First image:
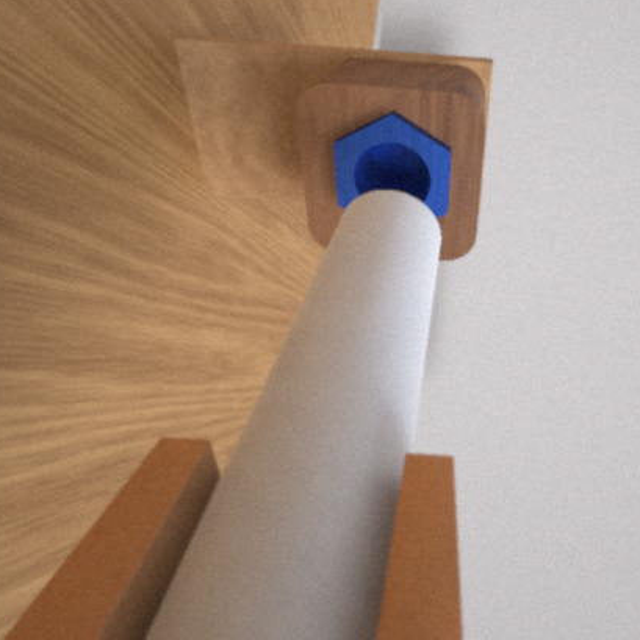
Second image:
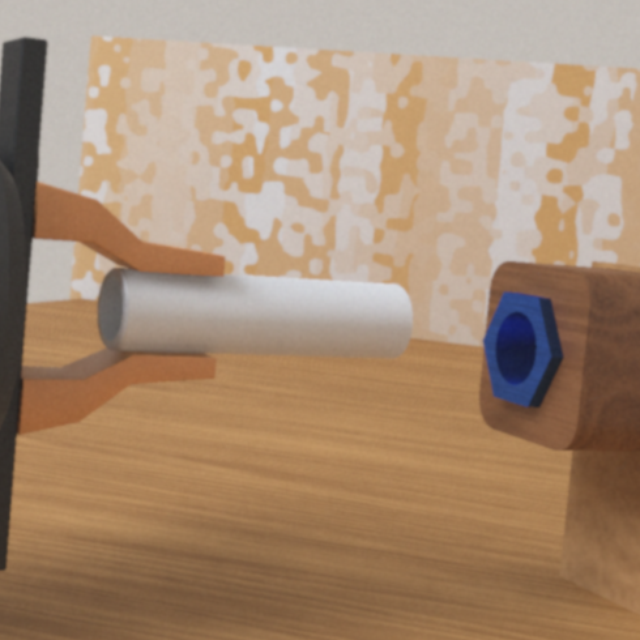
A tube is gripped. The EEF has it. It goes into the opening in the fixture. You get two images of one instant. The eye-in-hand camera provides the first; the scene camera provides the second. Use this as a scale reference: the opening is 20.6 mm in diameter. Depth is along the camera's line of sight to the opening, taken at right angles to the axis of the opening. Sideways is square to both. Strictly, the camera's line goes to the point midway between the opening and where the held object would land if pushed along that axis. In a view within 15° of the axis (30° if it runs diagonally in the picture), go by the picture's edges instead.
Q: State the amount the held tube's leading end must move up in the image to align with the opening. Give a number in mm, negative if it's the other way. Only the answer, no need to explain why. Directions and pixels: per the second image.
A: -5.8
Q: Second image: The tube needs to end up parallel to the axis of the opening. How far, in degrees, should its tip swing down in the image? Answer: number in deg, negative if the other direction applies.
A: 0.3
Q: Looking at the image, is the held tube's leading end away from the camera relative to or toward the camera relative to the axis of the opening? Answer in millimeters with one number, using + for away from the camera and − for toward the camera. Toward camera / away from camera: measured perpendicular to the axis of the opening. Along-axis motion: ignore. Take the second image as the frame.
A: 3.3
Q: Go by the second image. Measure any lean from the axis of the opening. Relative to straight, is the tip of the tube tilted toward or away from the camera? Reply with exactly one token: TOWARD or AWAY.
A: AWAY
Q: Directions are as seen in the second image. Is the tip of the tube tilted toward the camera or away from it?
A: away
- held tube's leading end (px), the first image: x=390, y=235
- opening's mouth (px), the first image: x=392, y=180
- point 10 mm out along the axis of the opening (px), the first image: x=386, y=195
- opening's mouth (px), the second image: x=515, y=348
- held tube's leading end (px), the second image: x=392, y=321
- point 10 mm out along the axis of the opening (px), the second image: x=485, y=347
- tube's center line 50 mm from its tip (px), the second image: x=225, y=314
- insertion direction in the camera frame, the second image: [0.90, 0.05, 0.44]
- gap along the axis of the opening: 37.8 mm
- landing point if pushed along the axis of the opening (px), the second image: x=509, y=327
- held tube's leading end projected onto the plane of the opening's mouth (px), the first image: x=412, y=167
